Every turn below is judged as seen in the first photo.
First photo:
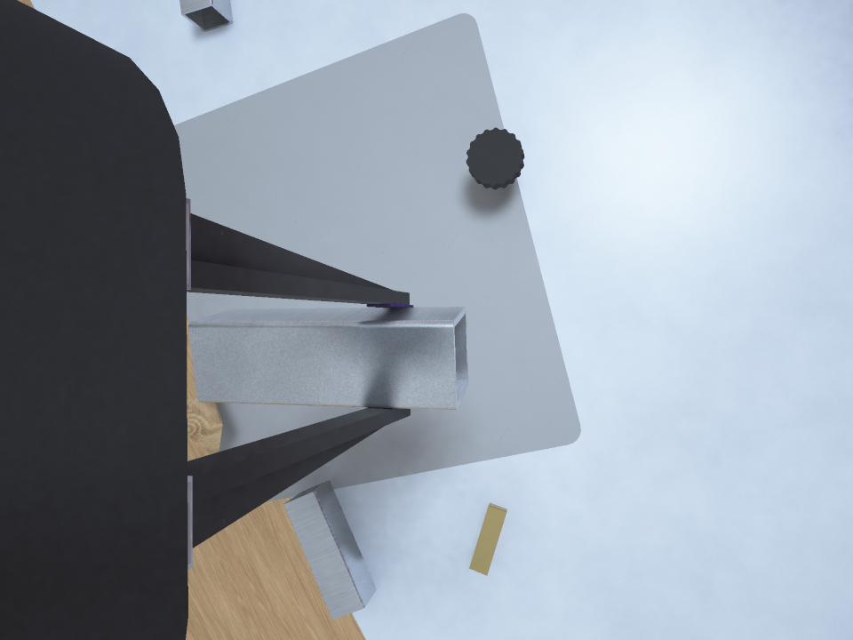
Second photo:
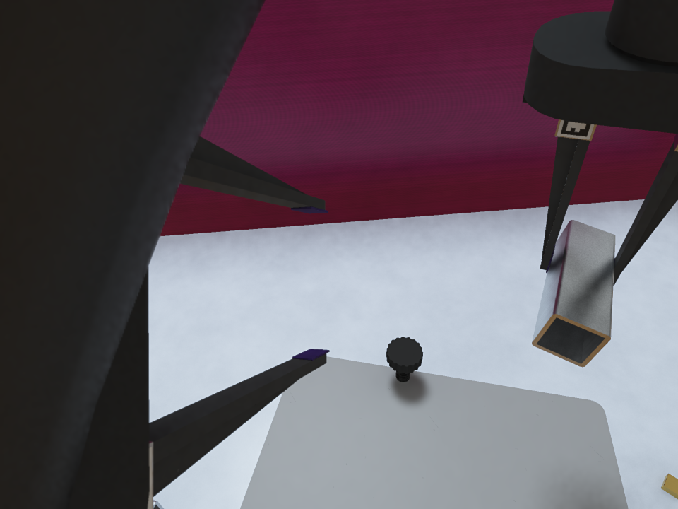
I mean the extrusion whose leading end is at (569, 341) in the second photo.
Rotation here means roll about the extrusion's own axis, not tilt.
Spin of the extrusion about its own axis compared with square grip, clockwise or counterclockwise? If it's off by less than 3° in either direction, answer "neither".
counterclockwise
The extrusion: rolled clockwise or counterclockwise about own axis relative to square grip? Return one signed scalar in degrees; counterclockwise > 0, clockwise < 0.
11.3
